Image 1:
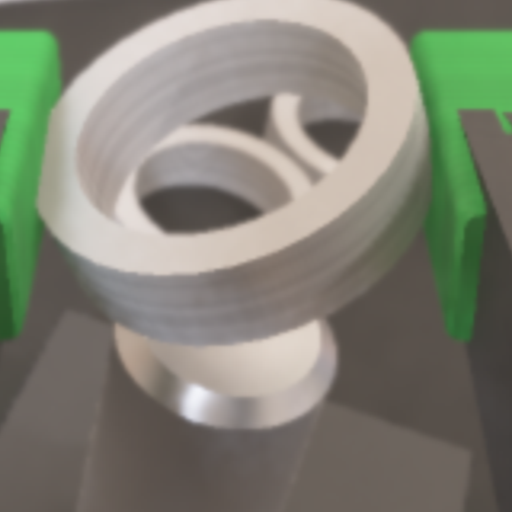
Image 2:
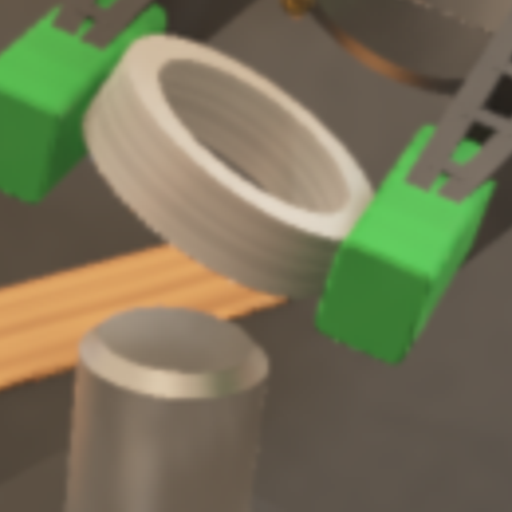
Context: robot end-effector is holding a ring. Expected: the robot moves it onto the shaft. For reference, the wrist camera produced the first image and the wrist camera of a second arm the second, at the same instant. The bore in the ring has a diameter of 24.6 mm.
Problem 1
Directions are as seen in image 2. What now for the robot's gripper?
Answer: Tilt the ring's top 27° to the left and 5° further from the camera, pivoting on its lower end. Move the ring 2 mm to the left. Then guide it straight on.
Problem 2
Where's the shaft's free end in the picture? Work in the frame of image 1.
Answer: (230, 323)
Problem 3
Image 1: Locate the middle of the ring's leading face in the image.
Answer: (248, 194)
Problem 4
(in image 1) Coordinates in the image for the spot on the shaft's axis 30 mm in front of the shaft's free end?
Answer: (303, 69)
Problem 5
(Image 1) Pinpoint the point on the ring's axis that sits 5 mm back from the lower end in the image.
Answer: (232, 153)
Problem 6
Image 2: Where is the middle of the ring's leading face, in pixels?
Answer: (209, 197)
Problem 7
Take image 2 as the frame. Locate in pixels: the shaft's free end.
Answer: (175, 338)
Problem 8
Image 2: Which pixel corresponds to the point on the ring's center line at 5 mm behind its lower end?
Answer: (235, 163)
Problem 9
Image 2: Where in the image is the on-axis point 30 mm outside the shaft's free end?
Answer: (203, 82)
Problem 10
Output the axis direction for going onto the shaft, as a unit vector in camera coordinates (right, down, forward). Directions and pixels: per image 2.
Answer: [-0.14, 0.88, 0.45]
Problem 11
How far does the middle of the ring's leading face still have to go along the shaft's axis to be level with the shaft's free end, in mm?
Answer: 17 mm
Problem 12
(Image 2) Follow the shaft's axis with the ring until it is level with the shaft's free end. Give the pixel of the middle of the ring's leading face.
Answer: (193, 339)
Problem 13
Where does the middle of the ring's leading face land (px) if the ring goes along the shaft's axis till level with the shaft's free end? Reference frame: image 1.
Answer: (212, 329)
